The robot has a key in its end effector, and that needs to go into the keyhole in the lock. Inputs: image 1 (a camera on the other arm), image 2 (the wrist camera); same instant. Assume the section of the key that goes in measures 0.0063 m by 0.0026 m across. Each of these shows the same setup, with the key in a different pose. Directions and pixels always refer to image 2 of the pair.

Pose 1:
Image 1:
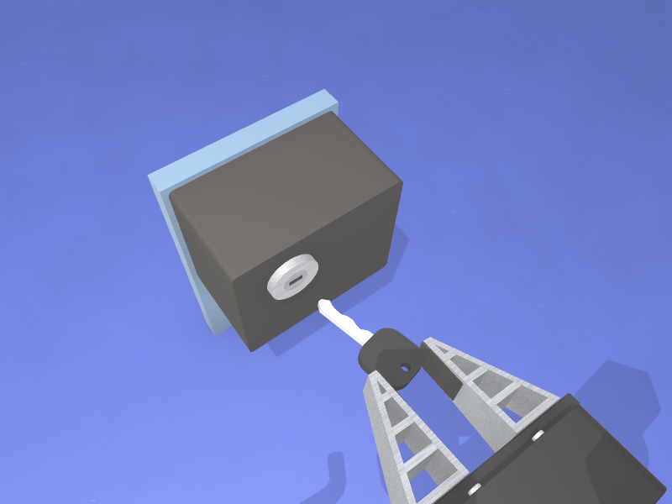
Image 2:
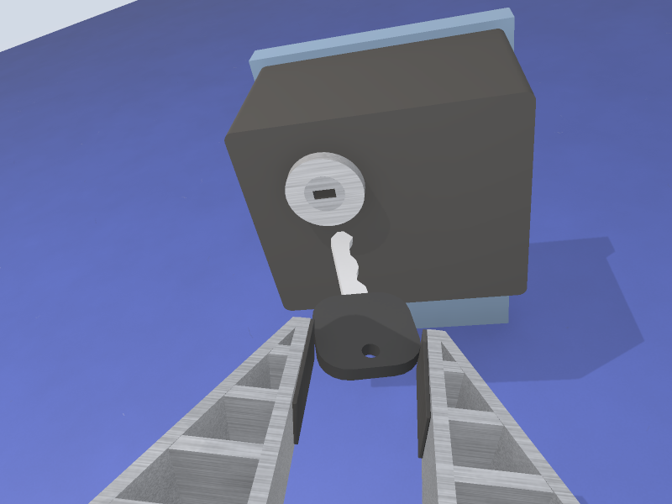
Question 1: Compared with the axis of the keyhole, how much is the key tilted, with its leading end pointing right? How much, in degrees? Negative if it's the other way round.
-13
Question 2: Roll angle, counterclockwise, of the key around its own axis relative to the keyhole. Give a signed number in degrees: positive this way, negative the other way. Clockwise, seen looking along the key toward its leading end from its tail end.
-12
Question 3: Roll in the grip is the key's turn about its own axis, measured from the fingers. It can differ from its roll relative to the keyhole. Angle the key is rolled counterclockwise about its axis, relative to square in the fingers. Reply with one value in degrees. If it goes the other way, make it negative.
0
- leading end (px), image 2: [340, 235]
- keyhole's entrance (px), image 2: [324, 194]

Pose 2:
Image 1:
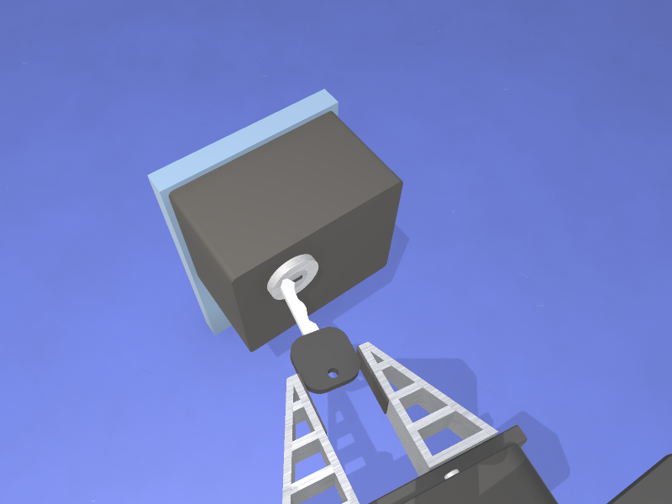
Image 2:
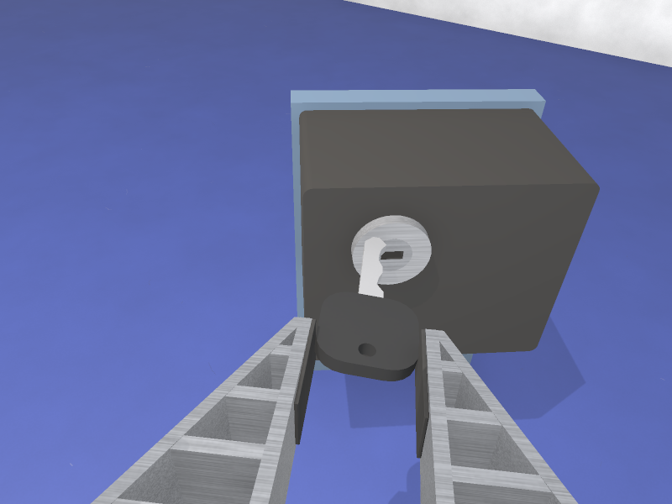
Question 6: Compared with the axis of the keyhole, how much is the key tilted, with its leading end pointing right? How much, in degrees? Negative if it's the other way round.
9
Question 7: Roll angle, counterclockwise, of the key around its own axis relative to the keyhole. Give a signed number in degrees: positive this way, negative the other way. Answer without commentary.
-7
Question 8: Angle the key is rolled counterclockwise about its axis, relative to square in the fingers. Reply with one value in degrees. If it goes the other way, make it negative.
-7
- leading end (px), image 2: [375, 241]
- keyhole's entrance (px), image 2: [392, 255]
